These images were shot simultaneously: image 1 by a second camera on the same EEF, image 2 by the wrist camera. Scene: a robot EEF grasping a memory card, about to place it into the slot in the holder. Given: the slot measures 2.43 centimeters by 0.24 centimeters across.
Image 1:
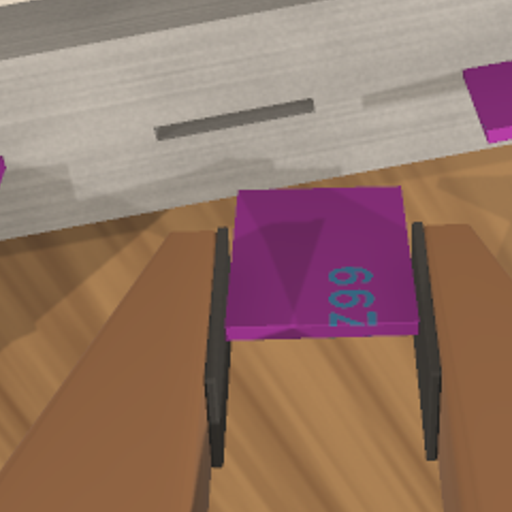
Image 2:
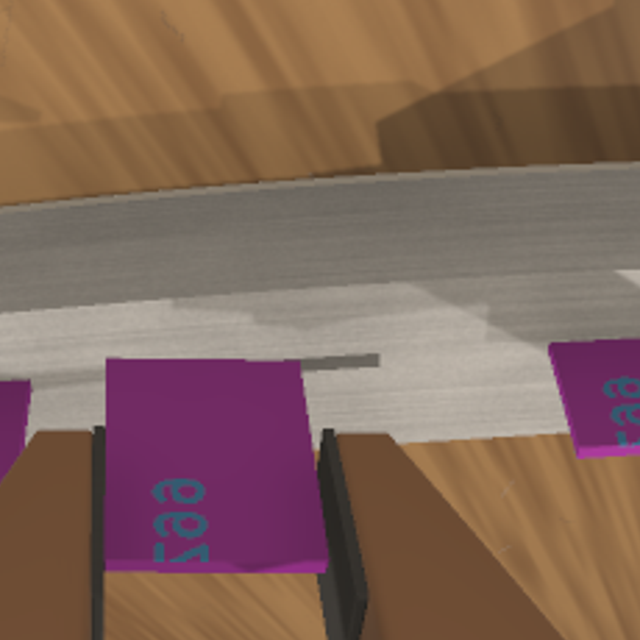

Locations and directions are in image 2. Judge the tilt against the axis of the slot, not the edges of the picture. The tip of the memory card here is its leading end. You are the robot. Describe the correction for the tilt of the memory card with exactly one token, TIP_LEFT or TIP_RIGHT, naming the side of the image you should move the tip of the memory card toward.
TIP_RIGHT

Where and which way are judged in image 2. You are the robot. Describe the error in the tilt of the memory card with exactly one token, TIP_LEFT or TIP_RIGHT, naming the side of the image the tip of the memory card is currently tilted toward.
TIP_LEFT

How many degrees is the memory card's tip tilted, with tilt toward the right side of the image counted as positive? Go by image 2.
-3°

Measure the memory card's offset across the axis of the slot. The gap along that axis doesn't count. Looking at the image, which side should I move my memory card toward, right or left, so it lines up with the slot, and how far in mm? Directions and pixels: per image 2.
Right, 11.2 mm

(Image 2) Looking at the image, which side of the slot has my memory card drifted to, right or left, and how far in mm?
Left, 11.2 mm

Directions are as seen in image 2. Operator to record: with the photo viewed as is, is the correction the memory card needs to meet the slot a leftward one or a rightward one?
Rightward

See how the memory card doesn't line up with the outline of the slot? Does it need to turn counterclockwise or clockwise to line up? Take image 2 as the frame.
counterclockwise

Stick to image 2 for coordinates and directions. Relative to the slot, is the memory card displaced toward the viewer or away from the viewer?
Toward the viewer

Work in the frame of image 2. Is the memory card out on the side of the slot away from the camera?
No
